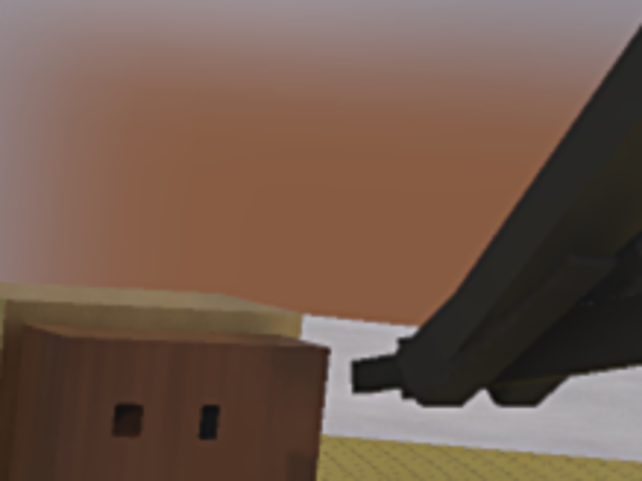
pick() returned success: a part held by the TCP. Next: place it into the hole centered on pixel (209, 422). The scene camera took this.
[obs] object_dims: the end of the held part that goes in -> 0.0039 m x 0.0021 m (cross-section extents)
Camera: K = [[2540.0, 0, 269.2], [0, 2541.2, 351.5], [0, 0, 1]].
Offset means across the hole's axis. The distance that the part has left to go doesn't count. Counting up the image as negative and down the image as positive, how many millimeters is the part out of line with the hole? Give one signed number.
-10 mm
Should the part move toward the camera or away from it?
away
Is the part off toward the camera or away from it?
toward
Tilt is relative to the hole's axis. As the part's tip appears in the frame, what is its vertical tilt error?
Tip tilted down
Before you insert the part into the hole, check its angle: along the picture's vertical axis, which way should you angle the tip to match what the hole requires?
Up
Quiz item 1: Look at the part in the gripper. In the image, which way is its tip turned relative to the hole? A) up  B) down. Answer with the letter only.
B
